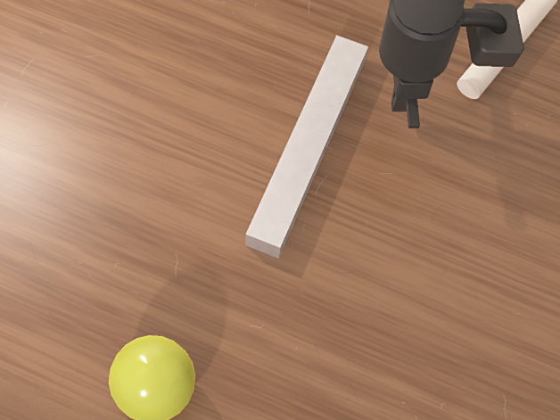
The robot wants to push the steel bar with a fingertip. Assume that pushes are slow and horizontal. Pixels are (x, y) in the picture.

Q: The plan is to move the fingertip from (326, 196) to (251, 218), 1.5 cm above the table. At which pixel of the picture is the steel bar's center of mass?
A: (308, 142)

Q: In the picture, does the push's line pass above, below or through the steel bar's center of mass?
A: Below it

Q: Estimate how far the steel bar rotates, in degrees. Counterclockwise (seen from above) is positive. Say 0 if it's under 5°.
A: -17
